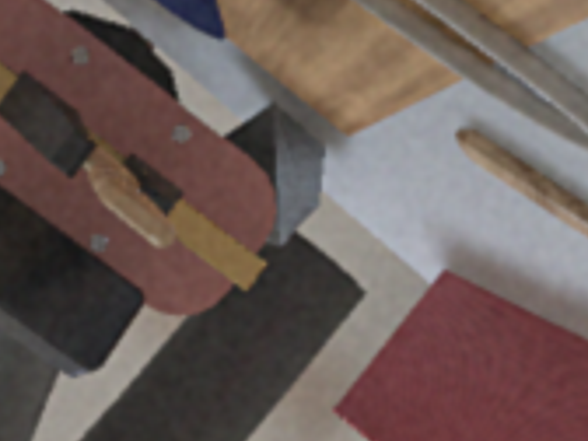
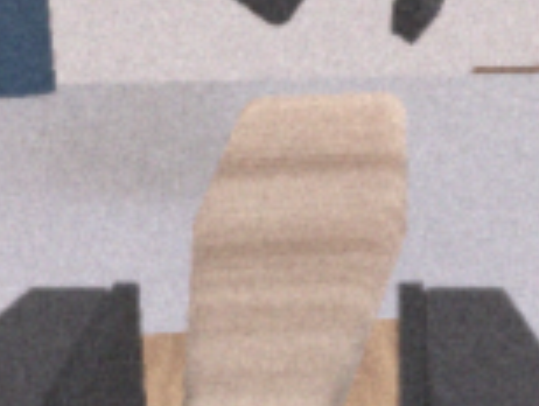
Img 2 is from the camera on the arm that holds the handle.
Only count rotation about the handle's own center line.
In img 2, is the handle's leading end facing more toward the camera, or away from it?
Away
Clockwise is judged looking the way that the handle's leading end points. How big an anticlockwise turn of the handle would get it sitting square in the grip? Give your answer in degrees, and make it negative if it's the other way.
-3
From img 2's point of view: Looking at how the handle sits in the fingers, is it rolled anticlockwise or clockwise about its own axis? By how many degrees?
Anticlockwise, 3 degrees
